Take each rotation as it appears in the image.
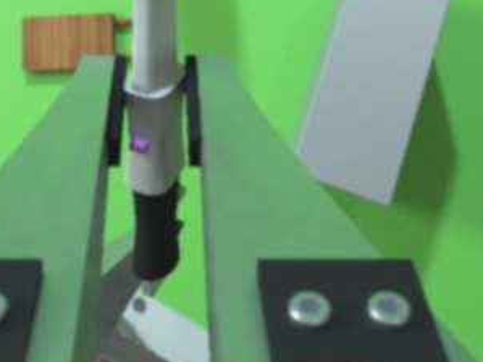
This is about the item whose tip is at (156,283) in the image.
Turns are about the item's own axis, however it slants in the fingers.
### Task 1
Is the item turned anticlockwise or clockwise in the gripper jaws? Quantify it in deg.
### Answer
26° clockwise
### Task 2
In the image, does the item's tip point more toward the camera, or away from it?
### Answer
Away
